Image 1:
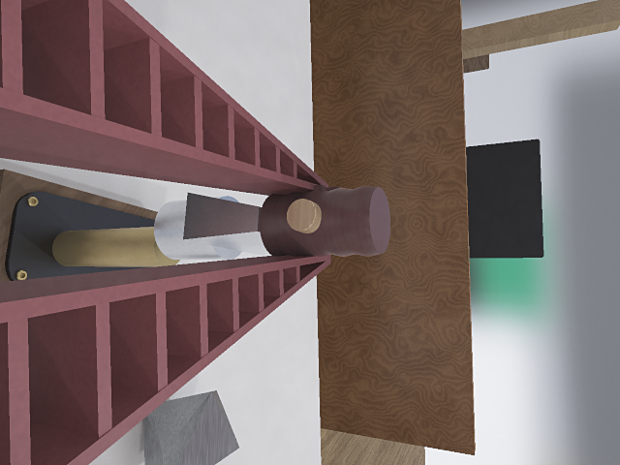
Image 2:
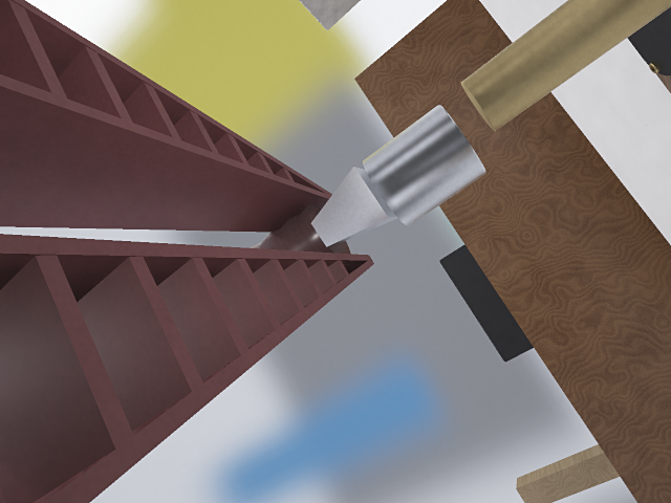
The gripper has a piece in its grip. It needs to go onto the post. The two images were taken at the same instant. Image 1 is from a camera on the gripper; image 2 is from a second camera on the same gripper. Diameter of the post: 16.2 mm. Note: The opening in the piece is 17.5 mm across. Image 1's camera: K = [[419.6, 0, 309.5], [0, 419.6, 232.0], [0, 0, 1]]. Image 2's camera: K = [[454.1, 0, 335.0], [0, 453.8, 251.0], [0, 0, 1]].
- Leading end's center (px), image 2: (462, 139)
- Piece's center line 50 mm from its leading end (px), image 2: (316, 242)
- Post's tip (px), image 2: (478, 107)
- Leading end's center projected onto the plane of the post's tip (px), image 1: (160, 230)
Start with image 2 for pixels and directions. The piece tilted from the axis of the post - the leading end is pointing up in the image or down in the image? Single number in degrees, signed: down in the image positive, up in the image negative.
0.7
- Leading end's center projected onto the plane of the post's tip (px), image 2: (489, 120)
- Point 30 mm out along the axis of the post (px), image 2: (388, 173)
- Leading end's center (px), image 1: (176, 230)
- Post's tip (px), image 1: (169, 246)
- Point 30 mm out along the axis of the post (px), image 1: (233, 245)
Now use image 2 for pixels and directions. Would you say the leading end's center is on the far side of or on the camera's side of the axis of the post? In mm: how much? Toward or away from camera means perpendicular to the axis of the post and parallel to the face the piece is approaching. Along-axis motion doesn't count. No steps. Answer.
Camera's side, 6 mm
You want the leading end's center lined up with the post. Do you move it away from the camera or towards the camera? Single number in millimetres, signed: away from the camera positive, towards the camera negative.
6
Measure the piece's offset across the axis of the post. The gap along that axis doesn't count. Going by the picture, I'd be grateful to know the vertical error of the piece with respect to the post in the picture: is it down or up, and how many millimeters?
Down, 5 mm
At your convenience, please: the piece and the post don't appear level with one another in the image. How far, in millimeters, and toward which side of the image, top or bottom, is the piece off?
Toward the bottom, 5 mm
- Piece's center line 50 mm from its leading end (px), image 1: (291, 224)
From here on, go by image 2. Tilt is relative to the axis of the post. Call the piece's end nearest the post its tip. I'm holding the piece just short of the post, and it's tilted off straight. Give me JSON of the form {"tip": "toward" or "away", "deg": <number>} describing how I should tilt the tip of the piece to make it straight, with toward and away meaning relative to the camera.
{"tip": "toward", "deg": 2.9}
